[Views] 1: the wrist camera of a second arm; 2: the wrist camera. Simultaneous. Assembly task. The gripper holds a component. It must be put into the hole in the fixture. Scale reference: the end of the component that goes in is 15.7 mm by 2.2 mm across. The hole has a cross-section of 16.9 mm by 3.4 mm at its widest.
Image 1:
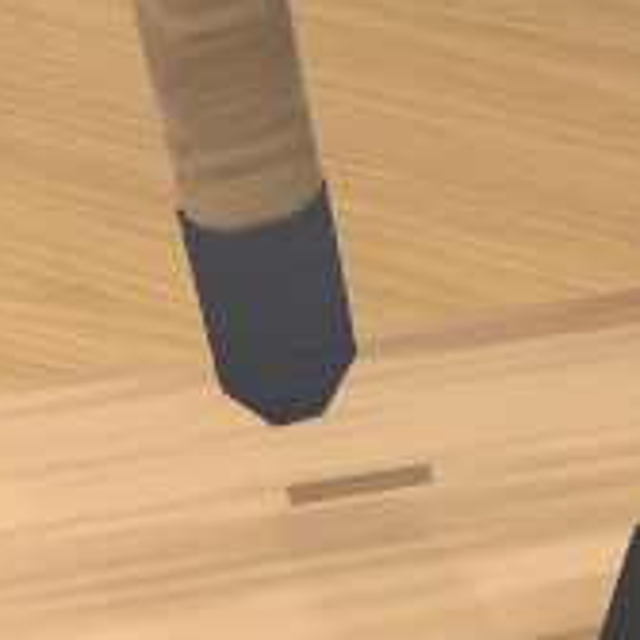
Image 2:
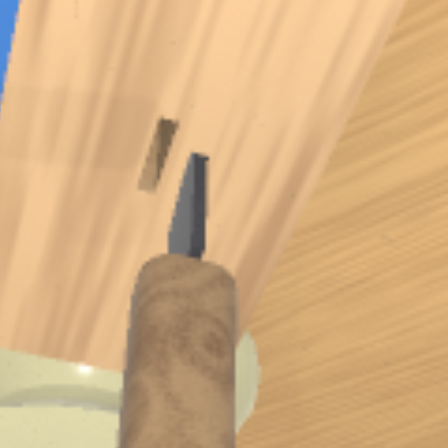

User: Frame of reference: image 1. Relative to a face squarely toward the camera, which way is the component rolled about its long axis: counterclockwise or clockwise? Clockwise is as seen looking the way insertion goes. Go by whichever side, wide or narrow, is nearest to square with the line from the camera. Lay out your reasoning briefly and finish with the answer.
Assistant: Across its tip, its midline runs from (274, 425) to (322, 411)
Square to the camera, that would run from (274, 423) to (322, 413)
So it's rolled about 5° counterclockwise
So: counterclockwise
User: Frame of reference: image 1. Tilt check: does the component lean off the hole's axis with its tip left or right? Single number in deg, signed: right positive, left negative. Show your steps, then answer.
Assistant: Tip at (298, 418)
50 mm back along its center line: (219, 47)
If it were straight, that would be at (291, 25)
The difference has a component of 71.9 px left
At about 10.18 px/mm, that's 71.9 / 10.18 = 7.1 mm
Its rear end leans asin(7.1 / 50) = 8° that way, so its tip points right
So: 8
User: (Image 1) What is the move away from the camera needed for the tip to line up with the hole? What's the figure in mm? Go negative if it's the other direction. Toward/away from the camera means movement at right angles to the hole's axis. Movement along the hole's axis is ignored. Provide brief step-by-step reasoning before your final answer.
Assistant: Image 1: tip at (298, 418), hole at (360, 484)
Image 2: tip at (189, 166), hole at (156, 156)
Let g be the gap along the axis, d the offset away from image 1's camera, and s the offset to the right in image 1
s ≈ -7.0 mm
In image 1 it looks 7.4 mm out along the axis: 0.76 g + 0.66 d + 0.01 s = 7.4
In image 2 it looks 5.6 mm across the axis (right is positive): 0.91 d - 0.41 s = 5.6
Solving: g = 7.2 mm, d = 3.0 mm
So: -3.0
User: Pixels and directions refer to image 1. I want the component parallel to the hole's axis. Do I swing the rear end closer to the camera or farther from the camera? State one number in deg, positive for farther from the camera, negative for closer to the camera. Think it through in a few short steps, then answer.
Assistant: If it were straight, the component would be seen about 51° from end-on
It's seen about 48° from end-on
Its rear end leans 51 - 48 = 3° closer to the camera, so its tip points farther from the camera
So: 3
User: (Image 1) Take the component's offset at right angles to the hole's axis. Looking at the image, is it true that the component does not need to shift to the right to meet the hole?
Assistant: No
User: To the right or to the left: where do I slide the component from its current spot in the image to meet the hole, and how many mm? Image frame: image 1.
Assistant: To the right, 7.0 mm
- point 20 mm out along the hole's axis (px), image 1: (361, 345)
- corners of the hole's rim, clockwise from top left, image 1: (285, 486), (428, 463), (436, 482), (291, 506)
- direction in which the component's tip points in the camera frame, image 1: [0.19, 0.75, 0.64]
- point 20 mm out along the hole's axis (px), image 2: (149, 240)
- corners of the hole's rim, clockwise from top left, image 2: (159, 117), (179, 122), (154, 193), (135, 189)
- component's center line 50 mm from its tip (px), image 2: (179, 370)
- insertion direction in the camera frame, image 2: [0.05, -0.84, 0.54]
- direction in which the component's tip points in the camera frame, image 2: [0.04, -0.74, 0.67]
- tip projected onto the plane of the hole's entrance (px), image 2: (191, 136)
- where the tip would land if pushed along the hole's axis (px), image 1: (299, 468)
